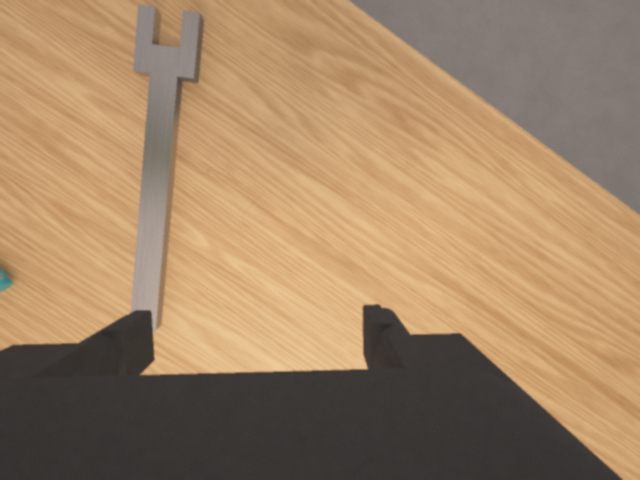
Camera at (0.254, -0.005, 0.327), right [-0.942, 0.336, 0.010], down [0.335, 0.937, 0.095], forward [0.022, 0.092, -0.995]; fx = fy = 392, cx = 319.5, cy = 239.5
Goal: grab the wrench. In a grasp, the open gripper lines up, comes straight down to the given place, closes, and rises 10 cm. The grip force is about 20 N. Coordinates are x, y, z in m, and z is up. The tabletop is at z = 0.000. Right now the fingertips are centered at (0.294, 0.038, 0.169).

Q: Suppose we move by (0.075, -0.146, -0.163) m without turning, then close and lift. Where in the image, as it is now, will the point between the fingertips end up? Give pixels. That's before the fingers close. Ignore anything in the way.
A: (135, 127)

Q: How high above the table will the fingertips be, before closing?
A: 0.006 m

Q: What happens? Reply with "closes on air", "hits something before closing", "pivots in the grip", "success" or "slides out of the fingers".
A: success
